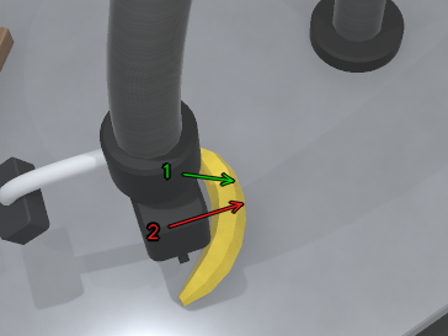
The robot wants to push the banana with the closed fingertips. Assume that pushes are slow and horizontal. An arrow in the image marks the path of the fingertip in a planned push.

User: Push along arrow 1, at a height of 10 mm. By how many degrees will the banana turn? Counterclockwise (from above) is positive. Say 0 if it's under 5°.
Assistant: -23
